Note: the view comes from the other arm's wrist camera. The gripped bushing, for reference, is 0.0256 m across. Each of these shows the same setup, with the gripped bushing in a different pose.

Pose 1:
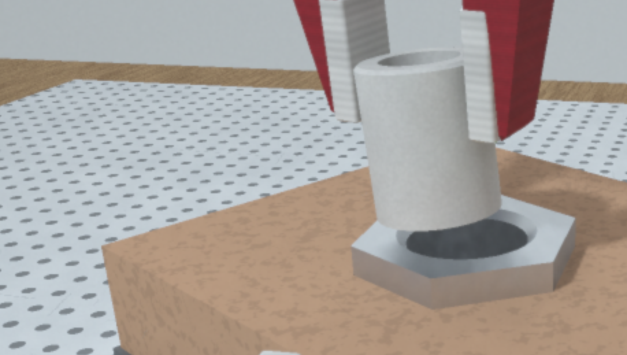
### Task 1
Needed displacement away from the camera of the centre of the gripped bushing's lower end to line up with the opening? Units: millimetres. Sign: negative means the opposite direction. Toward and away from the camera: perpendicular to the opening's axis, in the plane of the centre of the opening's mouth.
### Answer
4

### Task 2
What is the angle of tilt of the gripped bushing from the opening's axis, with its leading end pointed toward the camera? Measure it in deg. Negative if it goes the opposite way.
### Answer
3.0

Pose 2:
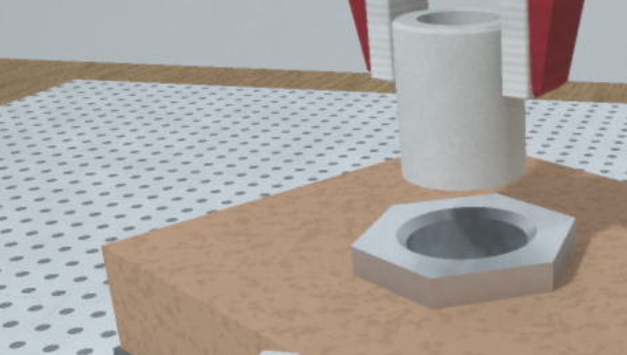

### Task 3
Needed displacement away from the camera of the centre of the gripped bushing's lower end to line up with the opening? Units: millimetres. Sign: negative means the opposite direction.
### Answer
0

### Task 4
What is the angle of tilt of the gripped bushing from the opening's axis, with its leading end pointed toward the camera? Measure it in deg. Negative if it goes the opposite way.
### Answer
0.0

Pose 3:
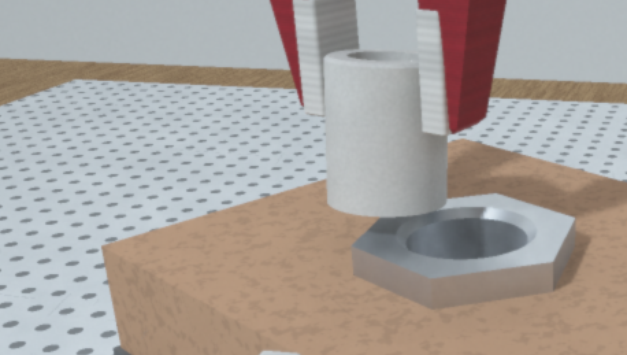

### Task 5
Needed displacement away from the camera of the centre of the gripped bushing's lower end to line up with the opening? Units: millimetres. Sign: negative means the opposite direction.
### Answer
-9

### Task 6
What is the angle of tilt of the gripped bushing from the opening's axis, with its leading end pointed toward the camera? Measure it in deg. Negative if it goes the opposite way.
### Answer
4.6

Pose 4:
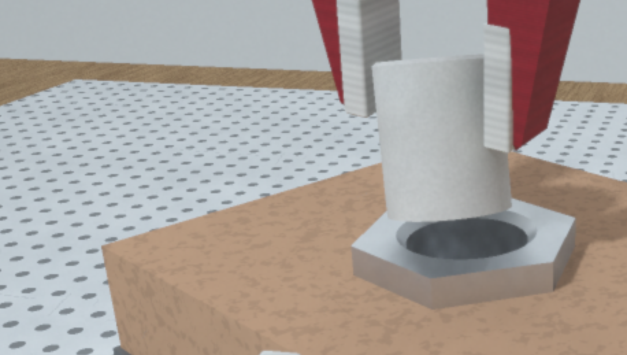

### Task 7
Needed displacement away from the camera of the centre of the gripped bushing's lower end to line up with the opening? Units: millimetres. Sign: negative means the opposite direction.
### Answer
3

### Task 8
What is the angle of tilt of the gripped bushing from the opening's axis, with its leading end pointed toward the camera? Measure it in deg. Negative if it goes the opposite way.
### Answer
12.6

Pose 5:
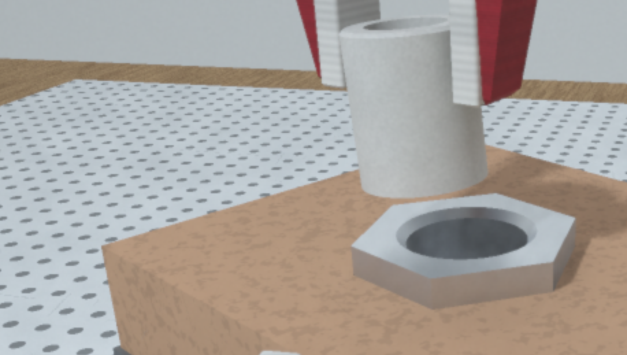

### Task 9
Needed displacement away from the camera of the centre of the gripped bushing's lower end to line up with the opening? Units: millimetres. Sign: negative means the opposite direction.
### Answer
3

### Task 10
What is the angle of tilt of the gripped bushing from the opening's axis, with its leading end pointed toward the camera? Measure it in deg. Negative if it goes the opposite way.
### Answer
2.9

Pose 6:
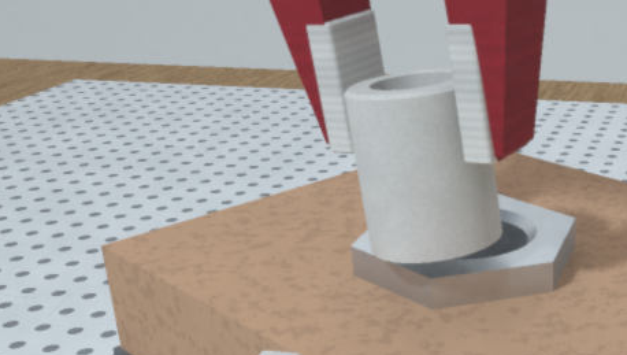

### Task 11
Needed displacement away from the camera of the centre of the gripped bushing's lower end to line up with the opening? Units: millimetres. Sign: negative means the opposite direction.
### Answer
16

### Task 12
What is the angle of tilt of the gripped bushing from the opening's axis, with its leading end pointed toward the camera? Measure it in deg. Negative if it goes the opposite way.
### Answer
3.8

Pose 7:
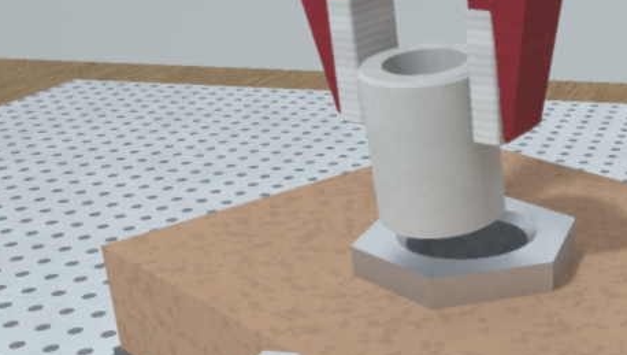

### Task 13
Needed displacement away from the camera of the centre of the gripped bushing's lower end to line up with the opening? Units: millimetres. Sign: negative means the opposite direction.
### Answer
6

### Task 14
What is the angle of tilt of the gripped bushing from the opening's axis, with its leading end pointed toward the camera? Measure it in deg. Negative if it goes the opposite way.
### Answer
-5.0
